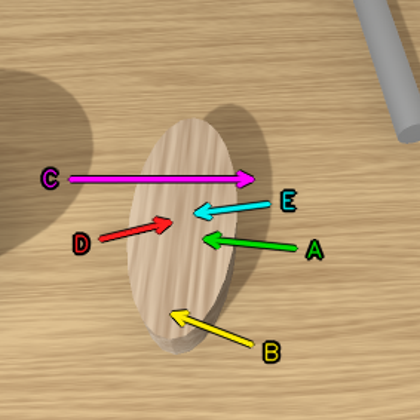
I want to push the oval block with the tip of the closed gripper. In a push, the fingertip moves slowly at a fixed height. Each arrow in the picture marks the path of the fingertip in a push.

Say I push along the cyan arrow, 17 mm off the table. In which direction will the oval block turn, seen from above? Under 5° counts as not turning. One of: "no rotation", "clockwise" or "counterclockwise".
counterclockwise
